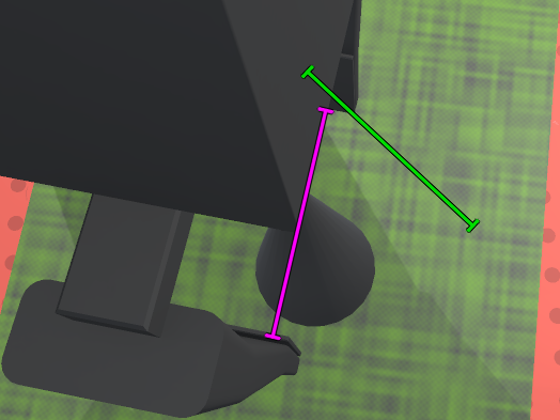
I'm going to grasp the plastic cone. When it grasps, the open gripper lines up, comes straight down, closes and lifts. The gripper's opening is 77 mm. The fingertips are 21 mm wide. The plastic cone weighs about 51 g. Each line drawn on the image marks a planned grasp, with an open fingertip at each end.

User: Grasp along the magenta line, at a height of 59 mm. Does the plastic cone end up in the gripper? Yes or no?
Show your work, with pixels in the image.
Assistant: Open fingertips: (272, 336) and (325, 110)
Way in: clear.
The fingers overlap it by 23 mm from their tips.
Width at the pads: 17 mm
Once gripped, the pads press on it about 15° from head-on.
Weight: about 51 g
Center of mass: (310, 251), 0 mm horizontally from the middle of where it's gripped
The pads can hold that.
Answer: Yes
